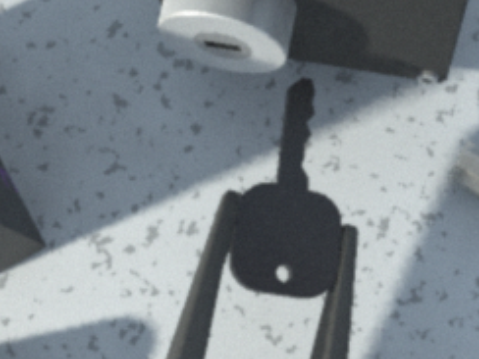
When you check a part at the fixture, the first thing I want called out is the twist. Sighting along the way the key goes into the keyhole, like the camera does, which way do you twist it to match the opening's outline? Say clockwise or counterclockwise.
counterclockwise

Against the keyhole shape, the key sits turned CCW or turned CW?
CW

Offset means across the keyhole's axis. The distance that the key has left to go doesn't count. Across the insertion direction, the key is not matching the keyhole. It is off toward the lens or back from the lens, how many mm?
Back from the lens, 4.5 mm.

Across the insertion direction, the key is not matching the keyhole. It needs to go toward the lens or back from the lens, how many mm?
Toward the lens, 4.5 mm.

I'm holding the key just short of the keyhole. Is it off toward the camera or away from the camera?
It's off away from the camera.

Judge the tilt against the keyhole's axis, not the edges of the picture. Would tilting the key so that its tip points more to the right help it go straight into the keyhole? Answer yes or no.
yes

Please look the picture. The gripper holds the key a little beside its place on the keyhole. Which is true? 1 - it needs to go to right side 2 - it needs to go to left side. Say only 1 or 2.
2

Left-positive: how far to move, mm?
21.1 mm
